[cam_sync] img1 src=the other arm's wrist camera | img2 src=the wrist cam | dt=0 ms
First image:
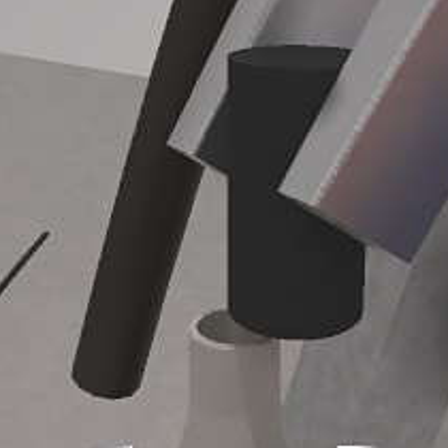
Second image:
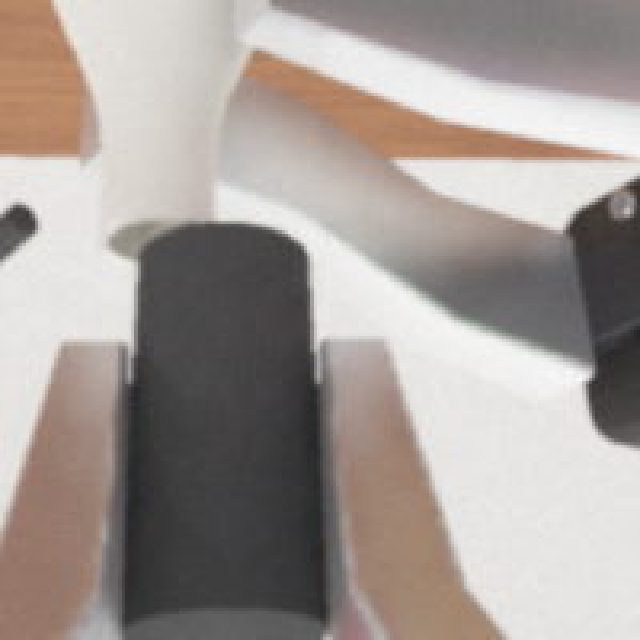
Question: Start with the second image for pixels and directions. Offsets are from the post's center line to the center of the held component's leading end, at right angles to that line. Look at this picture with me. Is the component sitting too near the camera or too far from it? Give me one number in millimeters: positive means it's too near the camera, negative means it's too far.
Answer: +5 mm
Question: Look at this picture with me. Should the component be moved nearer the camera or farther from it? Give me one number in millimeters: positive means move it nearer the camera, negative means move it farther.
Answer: -5 mm
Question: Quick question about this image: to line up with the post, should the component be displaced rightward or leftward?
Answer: It should be displaced leftward.
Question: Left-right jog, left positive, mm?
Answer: 7 mm
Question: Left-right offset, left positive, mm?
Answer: -7 mm
